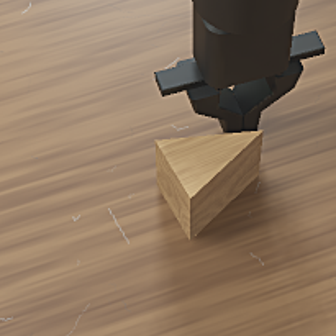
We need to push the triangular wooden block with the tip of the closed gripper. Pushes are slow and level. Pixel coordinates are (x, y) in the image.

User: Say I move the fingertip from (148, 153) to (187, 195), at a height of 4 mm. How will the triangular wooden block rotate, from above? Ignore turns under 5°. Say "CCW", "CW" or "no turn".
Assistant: CCW
